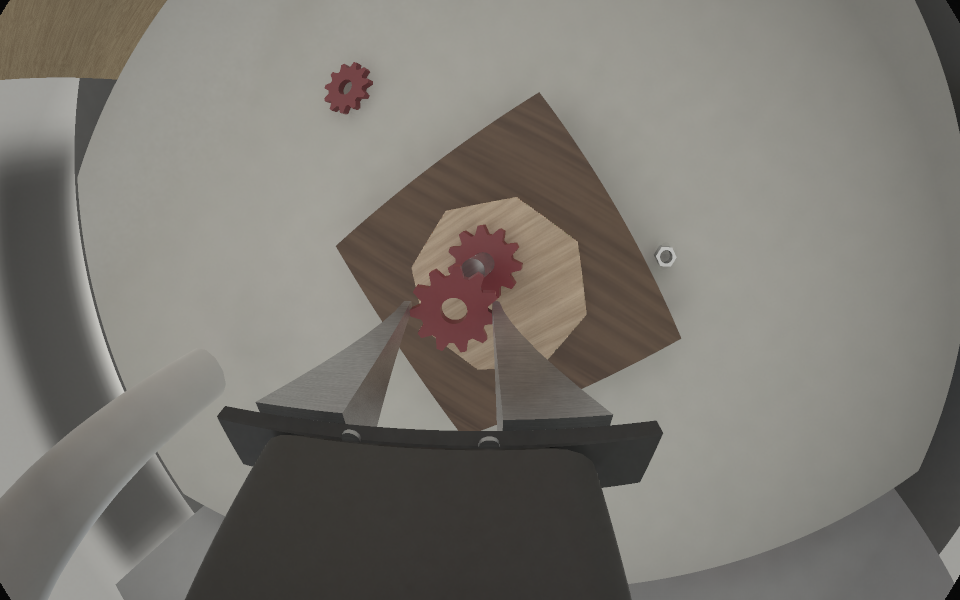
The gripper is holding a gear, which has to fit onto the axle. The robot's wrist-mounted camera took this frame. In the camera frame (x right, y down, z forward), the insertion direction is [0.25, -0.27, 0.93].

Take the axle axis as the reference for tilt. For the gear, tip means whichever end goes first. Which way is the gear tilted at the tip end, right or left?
Left
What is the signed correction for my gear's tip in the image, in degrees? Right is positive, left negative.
14°
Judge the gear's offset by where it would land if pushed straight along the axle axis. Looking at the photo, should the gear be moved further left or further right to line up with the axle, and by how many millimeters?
Further right, 7 mm
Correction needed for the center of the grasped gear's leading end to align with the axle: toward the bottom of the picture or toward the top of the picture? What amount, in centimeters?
up, 1.7 cm
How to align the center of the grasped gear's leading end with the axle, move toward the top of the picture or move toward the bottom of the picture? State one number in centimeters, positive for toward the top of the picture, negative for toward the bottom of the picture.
+1.7
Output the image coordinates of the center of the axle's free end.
(472,271)
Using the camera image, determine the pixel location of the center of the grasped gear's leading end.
(454,307)
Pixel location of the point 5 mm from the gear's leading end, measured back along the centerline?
(454,309)
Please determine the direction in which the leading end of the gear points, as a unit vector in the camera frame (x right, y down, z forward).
[0.01, -0.23, 0.97]
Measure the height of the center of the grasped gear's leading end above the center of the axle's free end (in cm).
0.9 cm
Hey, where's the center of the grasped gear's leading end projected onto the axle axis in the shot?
(467,274)
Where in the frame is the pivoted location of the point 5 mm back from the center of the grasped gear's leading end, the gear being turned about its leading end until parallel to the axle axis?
(451,310)
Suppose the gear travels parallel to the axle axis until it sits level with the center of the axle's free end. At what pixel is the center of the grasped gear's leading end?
(460,302)
